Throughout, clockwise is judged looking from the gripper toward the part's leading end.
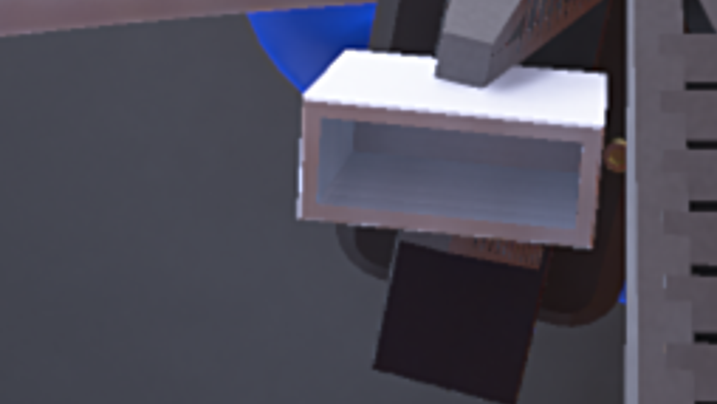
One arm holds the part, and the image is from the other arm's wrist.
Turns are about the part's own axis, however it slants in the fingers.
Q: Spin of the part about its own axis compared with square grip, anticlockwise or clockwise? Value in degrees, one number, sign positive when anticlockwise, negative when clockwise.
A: -7.8

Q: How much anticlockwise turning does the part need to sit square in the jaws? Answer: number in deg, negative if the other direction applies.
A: 7.8
